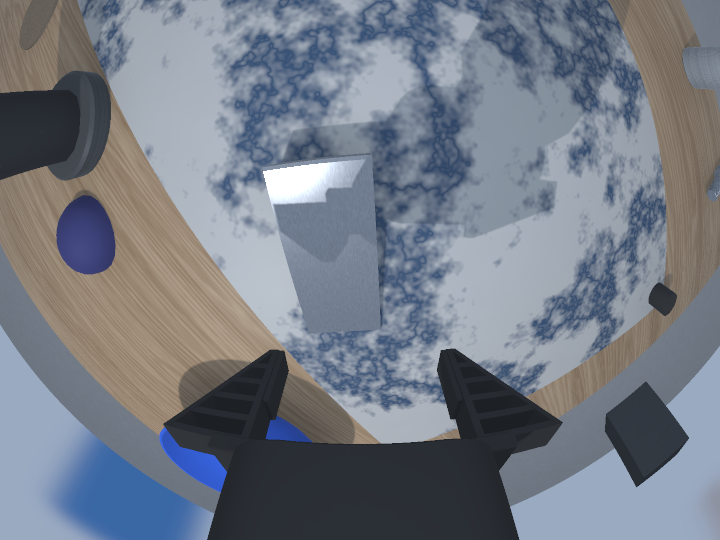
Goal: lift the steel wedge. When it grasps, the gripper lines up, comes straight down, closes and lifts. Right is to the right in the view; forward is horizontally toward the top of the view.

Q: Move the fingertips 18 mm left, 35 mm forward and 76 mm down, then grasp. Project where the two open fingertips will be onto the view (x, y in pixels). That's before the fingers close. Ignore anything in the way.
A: [280, 229] and [386, 228]

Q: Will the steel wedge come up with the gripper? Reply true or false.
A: true

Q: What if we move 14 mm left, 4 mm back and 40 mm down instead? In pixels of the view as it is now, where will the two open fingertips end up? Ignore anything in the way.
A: [279, 316] and [397, 317]

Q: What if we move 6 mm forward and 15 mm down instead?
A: [291, 329] and [433, 328]

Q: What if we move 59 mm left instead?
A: [174, 349] and [299, 360]

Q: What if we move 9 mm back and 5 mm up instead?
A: [288, 383] and [437, 382]

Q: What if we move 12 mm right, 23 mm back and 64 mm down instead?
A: [331, 321] and [429, 320]

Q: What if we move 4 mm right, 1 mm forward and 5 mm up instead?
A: [294, 367] and [451, 365]

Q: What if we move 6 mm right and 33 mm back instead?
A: [308, 408] and [437, 406]

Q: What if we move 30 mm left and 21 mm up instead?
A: [208, 387] and [370, 399]
